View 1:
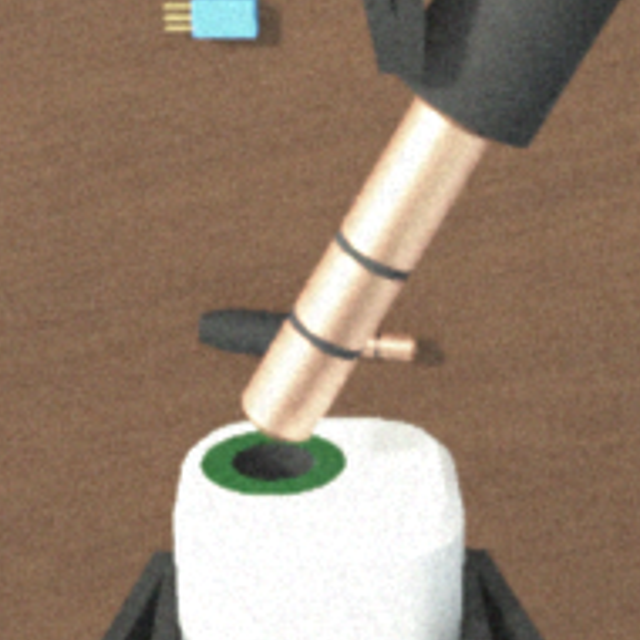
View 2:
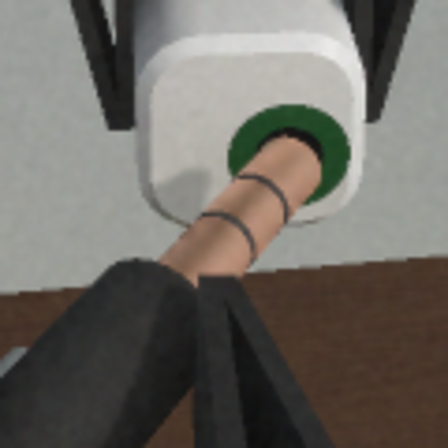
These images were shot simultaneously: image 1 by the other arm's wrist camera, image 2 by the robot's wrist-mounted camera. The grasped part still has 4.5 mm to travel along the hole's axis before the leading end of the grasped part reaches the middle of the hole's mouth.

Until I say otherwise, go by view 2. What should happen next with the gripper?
Tilt the grasped part's rear end 28 degrees right and 9 degrees farther from the camera, pivoting on its tip. Move the grasped part 0.21 cm farther from the camera. Then push it straight in.
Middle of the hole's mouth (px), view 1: (273, 461)
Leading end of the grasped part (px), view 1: (271, 424)
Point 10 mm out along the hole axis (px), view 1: (270, 351)
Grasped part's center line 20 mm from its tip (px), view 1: (393, 219)
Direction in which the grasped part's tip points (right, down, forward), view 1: [-0.47, 0.80, 0.38]
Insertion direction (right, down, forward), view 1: [0.02, 0.93, 0.37]
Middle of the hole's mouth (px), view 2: (288, 157)
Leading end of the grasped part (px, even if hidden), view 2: (294, 162)
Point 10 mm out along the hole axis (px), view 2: (300, 212)
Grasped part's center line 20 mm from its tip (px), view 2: (206, 261)
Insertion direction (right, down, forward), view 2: [0.03, -0.45, 0.89]
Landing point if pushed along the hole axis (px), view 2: (288, 138)
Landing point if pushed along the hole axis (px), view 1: (273, 473)

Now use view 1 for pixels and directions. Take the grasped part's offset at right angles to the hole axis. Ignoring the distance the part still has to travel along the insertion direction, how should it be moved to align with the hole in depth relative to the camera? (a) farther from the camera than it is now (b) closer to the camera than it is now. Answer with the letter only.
a

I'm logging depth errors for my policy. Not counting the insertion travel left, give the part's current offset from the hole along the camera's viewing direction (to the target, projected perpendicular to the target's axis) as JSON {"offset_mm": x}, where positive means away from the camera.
{"offset_mm": -2.2}
